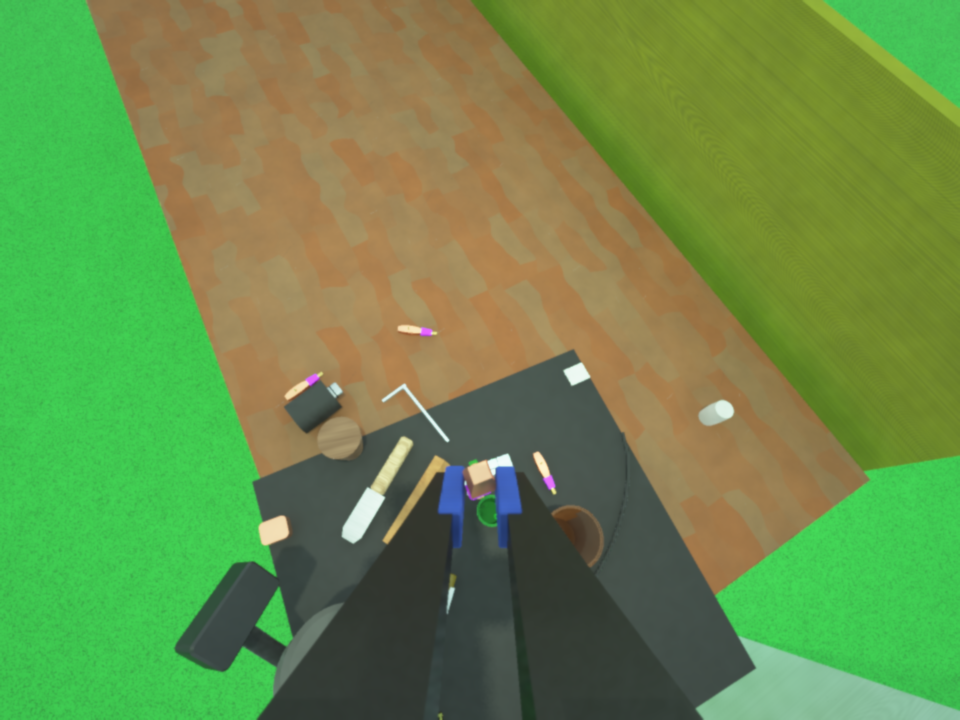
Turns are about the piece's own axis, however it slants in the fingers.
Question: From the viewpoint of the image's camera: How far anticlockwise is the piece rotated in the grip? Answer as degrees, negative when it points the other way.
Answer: 21

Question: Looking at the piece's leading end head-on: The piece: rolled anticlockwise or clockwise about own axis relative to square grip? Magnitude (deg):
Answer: clockwise, 21°

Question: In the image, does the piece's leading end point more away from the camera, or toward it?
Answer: away
